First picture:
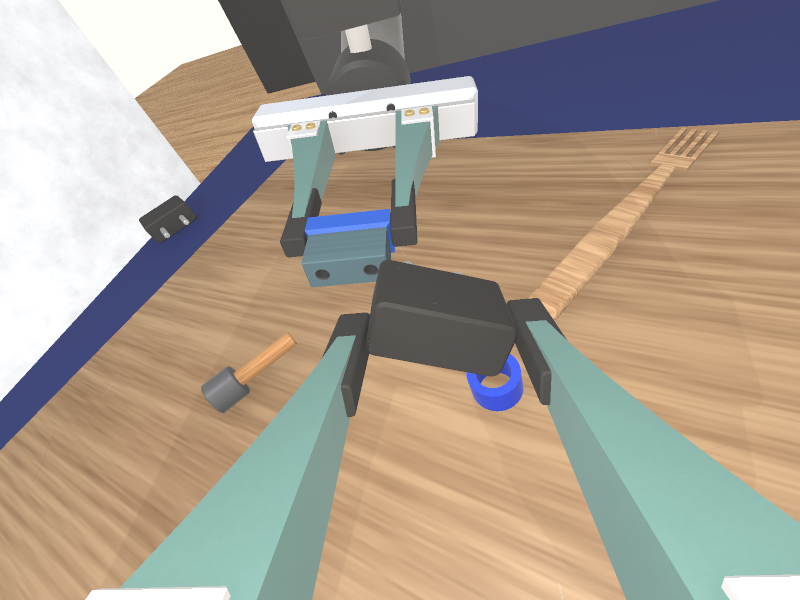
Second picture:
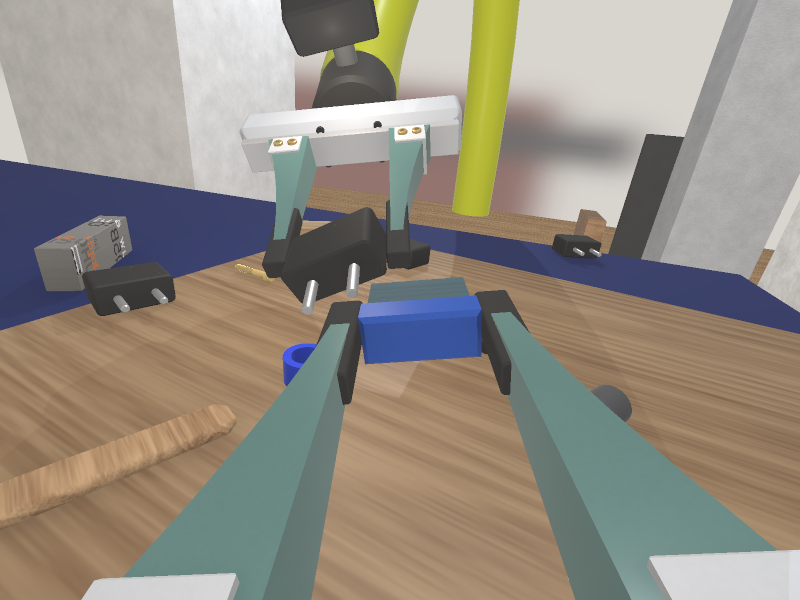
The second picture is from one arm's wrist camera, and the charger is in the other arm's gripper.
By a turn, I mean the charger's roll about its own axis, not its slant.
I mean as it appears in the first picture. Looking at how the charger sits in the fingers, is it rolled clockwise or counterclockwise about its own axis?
clockwise
